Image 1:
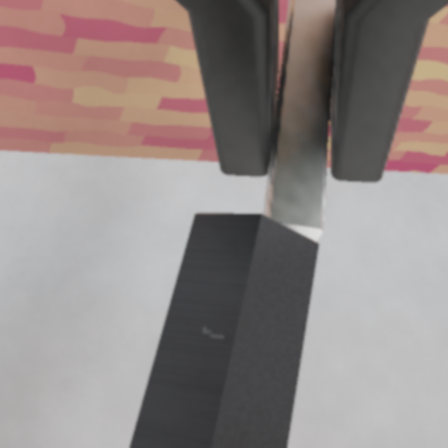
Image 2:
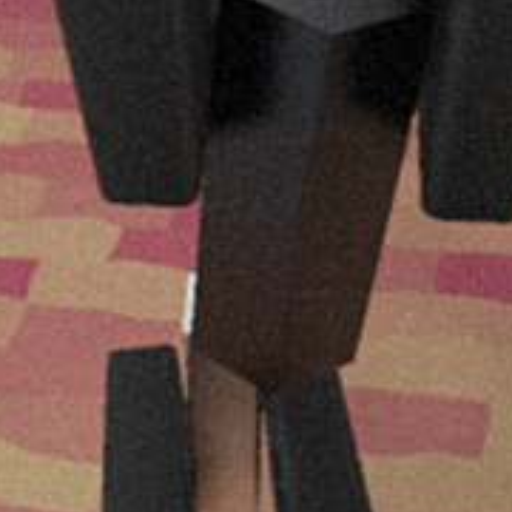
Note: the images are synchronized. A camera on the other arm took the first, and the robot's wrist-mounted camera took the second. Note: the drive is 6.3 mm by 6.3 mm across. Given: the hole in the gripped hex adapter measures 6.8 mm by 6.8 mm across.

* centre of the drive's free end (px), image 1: (290, 235)
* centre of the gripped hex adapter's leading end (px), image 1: (253, 239)
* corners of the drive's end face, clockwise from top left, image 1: (266, 220), (323, 229), (311, 249), (259, 240)
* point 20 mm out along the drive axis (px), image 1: (271, 431)
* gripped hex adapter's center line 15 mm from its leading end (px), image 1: (220, 386)
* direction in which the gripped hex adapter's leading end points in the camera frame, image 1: [0.21, -0.82, 0.54]
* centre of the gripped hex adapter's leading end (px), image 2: (273, 317)
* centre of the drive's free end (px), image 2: (223, 303)
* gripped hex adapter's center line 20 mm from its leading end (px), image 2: (300, 147)
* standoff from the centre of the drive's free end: 0.22 cm
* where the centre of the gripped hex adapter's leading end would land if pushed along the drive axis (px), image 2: (273, 333)
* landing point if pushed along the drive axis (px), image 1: (255, 220)
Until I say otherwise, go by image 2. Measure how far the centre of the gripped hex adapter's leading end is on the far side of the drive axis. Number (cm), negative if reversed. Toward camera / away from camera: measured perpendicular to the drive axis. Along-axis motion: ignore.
-0.31
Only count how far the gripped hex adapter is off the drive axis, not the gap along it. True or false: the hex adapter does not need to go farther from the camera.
False
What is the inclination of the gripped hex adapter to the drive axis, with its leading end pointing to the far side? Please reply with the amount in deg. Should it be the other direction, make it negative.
0.2
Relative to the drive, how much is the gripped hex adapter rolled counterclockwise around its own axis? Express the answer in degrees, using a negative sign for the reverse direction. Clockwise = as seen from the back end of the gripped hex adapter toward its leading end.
30.6
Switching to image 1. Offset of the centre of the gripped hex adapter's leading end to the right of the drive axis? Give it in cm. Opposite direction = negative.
-0.40
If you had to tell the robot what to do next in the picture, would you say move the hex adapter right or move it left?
I'd say move it right.
